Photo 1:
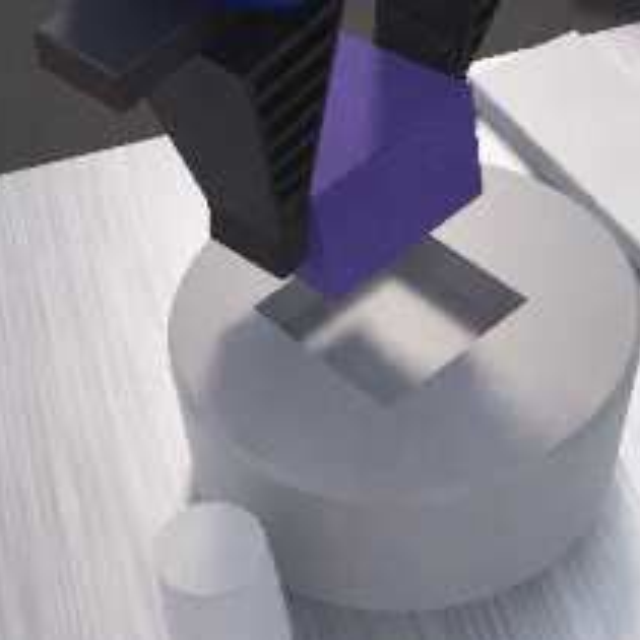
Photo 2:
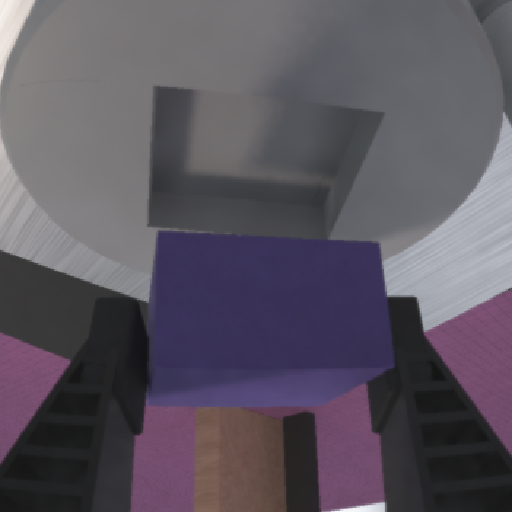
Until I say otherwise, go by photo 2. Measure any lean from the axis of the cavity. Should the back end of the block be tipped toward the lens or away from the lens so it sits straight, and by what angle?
Toward the lens, 10°
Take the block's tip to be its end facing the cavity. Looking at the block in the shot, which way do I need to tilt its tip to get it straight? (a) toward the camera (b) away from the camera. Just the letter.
b
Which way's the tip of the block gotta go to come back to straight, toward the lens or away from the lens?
Away
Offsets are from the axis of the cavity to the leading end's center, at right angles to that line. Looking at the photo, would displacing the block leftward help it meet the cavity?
No
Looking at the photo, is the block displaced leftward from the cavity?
Yes
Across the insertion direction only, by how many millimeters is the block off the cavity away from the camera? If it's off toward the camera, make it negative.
+10.4 mm
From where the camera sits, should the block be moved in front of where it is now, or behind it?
in front
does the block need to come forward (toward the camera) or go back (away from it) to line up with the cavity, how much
forward, 10.4 mm
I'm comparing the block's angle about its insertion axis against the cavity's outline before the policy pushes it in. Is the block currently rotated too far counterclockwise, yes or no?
No.
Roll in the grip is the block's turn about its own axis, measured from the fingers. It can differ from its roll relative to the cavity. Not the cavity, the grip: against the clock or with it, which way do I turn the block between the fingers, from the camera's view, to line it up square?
against
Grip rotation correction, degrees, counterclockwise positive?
+12°
